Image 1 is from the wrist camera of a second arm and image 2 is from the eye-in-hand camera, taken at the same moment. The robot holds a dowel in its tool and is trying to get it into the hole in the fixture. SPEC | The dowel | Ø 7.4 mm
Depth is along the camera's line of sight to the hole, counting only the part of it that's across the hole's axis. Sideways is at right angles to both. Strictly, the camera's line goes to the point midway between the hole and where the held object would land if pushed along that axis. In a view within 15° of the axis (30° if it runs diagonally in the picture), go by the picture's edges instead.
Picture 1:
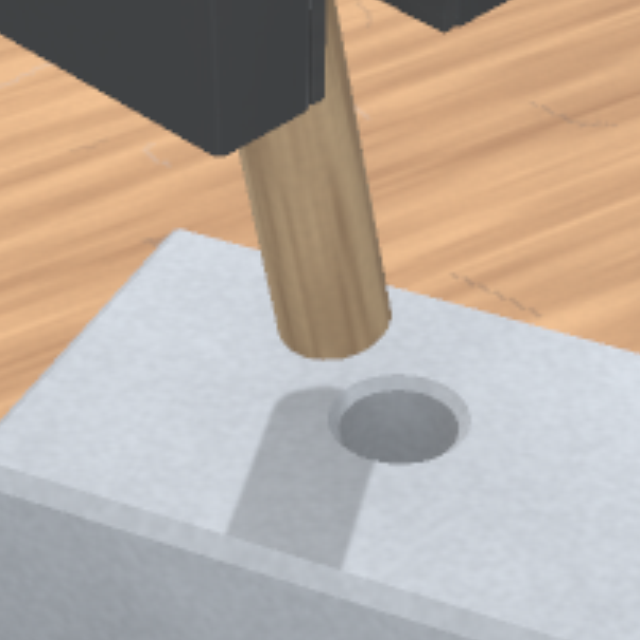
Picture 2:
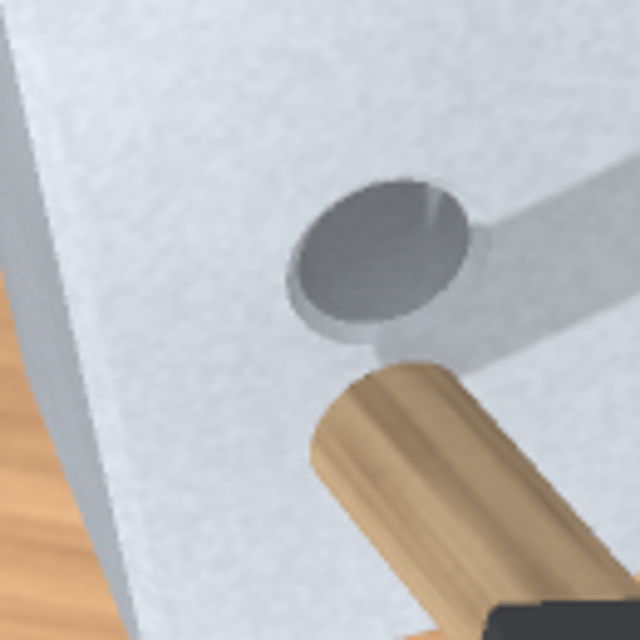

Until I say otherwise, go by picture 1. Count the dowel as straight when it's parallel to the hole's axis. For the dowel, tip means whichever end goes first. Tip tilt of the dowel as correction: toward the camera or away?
As correction, the tip should be tilted 7° toward the camera.
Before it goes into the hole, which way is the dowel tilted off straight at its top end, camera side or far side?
Camera side
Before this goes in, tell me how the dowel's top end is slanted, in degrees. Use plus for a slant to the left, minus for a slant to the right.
+8°
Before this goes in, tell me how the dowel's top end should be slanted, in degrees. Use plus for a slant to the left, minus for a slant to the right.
-8°
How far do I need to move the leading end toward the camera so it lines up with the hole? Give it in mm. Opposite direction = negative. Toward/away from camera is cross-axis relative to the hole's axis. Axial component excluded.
4.3
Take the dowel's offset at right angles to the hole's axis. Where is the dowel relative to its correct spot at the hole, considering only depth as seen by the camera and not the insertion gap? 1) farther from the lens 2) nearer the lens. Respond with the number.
1
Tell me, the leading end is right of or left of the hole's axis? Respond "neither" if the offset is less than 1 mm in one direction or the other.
Left
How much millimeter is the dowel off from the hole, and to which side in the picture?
4.1 mm to the left
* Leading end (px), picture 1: (336, 330)
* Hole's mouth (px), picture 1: (399, 418)
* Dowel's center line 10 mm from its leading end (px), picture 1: (313, 216)
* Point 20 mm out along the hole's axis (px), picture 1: (405, 158)
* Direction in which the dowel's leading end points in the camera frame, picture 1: [0.11, 0.73, 0.68]
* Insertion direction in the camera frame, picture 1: [-0.03, 0.81, 0.58]
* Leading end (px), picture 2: (376, 416)
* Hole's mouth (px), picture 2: (388, 261)
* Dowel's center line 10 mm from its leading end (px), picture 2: (485, 544)
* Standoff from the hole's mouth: 3.8 mm
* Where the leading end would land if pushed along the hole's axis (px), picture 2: (353, 370)
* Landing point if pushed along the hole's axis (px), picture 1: (336, 376)
